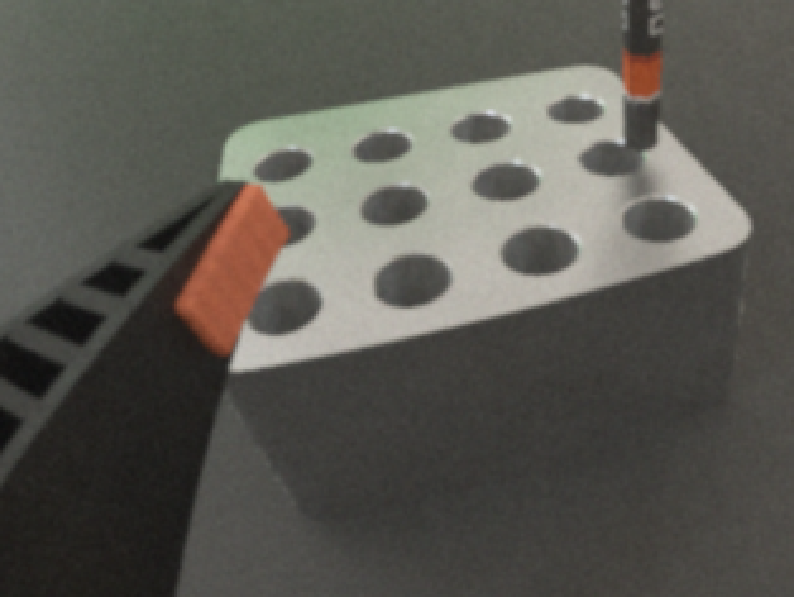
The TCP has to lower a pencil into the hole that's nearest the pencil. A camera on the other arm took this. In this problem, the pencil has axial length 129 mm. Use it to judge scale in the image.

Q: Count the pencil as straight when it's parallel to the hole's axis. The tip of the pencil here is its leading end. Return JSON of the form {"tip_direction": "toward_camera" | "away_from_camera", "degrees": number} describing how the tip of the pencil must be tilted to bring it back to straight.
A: {"tip_direction": "toward_camera", "degrees": 4.1}
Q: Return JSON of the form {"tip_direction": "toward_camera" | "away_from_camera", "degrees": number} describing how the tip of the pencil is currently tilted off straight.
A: {"tip_direction": "away_from_camera", "degrees": 4.1}
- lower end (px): [640, 144]
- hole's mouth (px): [611, 157]
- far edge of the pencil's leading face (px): [640, 137]
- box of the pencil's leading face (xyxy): [627, 137, 653, 152]
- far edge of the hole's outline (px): [612, 140]
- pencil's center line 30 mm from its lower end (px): [642, 16]
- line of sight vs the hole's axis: 57.8°
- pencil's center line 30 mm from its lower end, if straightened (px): [642, 12]
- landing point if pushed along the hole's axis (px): [640, 158]
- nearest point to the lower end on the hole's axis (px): [611, 143]
